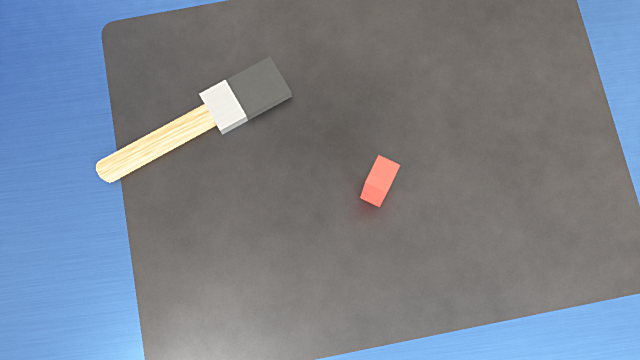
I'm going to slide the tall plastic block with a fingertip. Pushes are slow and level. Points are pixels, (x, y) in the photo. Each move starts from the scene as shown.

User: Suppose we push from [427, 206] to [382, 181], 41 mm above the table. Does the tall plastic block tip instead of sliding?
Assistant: Yes

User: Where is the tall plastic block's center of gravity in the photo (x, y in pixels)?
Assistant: [379, 182]

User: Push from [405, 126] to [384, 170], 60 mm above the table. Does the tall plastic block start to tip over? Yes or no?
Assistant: Yes
